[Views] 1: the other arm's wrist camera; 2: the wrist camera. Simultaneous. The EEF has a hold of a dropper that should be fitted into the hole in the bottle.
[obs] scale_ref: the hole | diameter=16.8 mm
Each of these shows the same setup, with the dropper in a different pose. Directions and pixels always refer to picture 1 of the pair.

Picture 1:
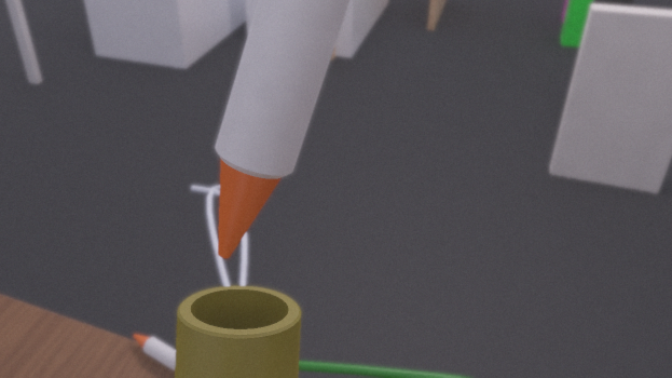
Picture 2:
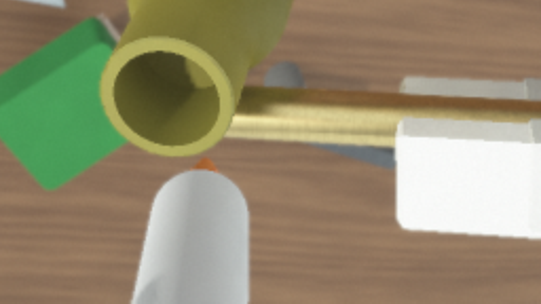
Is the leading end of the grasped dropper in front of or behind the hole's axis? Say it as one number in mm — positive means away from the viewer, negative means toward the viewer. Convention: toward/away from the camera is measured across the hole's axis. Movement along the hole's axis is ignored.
-8.3
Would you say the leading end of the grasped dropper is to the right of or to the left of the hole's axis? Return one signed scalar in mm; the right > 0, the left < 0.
-3.0
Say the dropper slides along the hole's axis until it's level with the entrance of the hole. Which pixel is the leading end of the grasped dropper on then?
[220, 329]
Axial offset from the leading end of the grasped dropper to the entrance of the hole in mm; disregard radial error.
11.7 mm

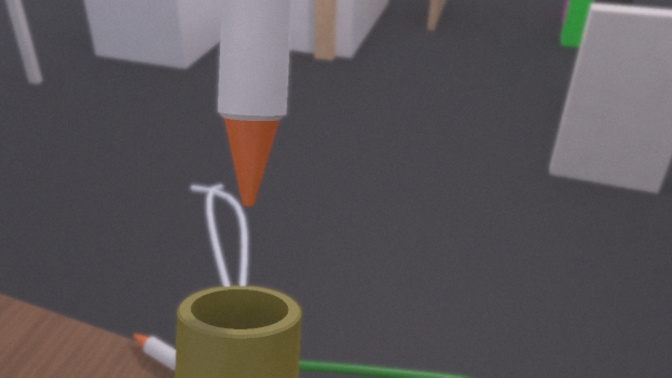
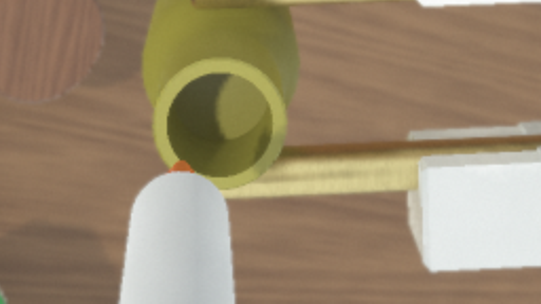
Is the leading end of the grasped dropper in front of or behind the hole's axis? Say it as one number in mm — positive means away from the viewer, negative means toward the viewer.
5.3
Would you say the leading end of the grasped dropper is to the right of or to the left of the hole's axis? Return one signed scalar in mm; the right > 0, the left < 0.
0.6
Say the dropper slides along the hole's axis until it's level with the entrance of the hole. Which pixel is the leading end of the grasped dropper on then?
[244, 295]
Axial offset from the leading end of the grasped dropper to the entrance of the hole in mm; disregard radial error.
16.7 mm
